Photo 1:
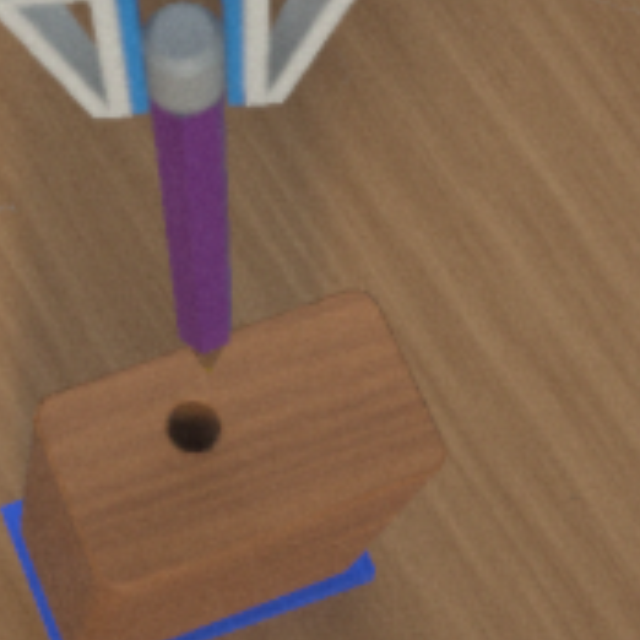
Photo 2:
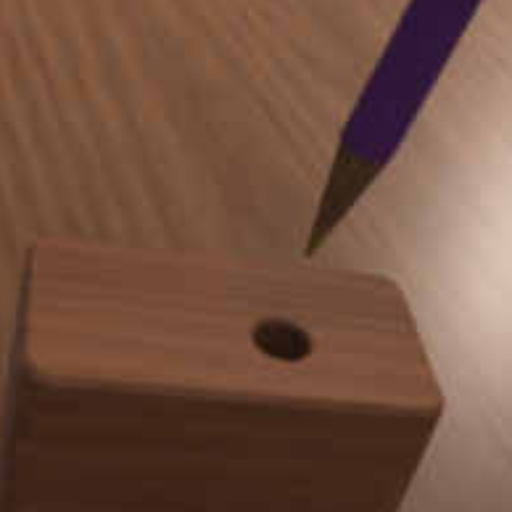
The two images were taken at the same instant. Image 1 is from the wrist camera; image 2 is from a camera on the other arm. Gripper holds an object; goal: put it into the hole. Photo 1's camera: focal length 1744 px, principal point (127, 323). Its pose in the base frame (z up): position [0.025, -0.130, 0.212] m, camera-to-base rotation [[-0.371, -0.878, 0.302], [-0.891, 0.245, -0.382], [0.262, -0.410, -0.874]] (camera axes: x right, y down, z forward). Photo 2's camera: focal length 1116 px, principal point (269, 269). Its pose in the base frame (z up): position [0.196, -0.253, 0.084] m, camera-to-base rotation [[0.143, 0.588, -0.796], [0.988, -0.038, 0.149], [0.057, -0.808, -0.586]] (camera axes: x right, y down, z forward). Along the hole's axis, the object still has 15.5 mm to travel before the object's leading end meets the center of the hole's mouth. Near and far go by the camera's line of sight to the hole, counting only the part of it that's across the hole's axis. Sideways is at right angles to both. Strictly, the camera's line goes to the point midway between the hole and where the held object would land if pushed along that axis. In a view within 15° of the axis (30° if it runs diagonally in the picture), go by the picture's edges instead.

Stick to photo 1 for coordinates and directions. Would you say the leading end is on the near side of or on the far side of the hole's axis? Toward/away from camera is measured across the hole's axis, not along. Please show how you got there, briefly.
Photo 1: leading end at (209, 370), hole at (194, 425)
Photo 2: leading end at (307, 255), hole at (282, 339)
Let g be the gap along the axis, d the offset away from photo 1's camera, and s the offset to the right in photo 1
s ≈ -1.0 mm
In photo 1 it looks 7.7 mm out along the axis: 0.33 g + 0.94 d + 0.01 s = 7.7
In photo 2 it looks 10.7 mm out along the axis: 0.8 g - 0.54 d + 0.24 s = 10.7
Solving: g = 15.5 mm, d = 2.7 mm
So: far side

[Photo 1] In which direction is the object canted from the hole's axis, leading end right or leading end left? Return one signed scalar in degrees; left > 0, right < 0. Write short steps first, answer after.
Leading end at (209, 370)
50 mm back along its center line: (197, 219)
If it were straight, that would be at (270, 218)
The difference has a component of 67.2 px left
At about 9.2 px/mm, that's 67.2 / 9.2 = 7.3 mm
Its rear end leans asin(7.3 / 50) = 8° that way, so its leading end points right
So: -8
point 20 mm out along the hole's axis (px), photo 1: (213, 379)
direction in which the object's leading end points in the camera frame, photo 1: [0.07, 0.35, 0.93]
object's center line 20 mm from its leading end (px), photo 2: (380, 121)
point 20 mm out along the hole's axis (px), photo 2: (322, 213)
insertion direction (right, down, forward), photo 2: [-0.24, 0.80, 0.55]
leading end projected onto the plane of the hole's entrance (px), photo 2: (276, 351)
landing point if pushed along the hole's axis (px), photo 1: (194, 406)
